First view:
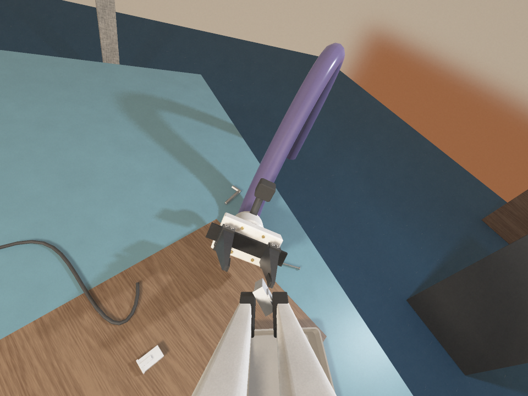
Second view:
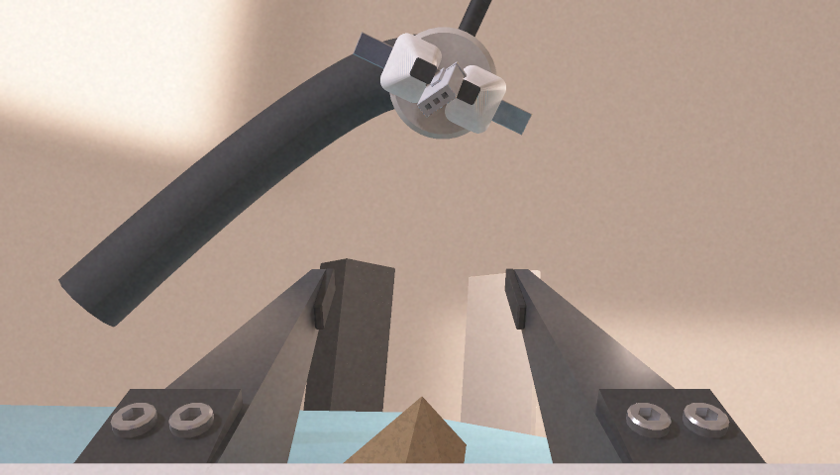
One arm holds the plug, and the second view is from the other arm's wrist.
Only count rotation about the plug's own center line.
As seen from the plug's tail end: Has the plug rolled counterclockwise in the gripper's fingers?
Yes

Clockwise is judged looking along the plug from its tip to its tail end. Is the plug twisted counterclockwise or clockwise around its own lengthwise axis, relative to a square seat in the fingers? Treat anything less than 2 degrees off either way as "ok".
Clockwise

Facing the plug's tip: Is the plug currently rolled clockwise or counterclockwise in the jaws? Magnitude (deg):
Clockwise, 29.6 degrees

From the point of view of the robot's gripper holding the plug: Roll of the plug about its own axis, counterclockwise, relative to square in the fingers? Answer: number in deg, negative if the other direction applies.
29.6
